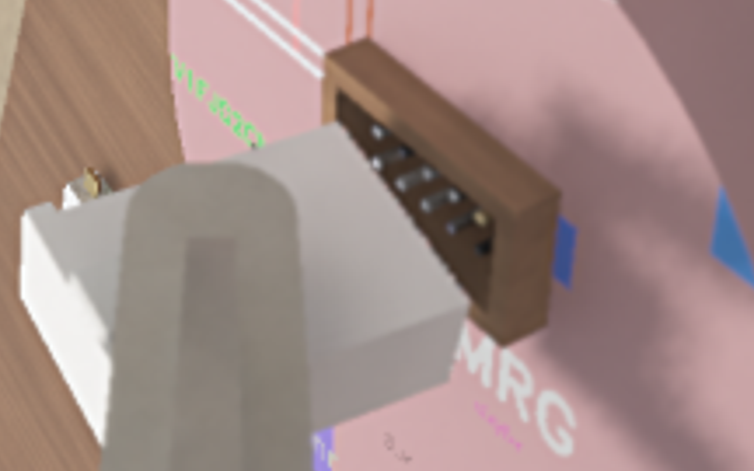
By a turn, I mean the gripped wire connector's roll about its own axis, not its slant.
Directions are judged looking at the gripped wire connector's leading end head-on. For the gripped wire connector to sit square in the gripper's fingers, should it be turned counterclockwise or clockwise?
clockwise
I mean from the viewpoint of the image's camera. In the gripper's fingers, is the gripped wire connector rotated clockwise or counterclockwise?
clockwise
